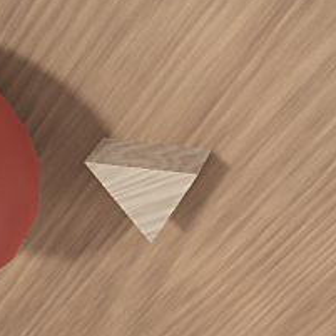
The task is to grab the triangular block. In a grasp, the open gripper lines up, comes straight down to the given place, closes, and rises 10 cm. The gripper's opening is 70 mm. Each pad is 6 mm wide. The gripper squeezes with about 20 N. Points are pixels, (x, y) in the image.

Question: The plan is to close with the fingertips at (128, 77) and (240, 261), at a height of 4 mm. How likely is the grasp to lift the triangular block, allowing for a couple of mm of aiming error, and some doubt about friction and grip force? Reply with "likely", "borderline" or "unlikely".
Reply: borderline
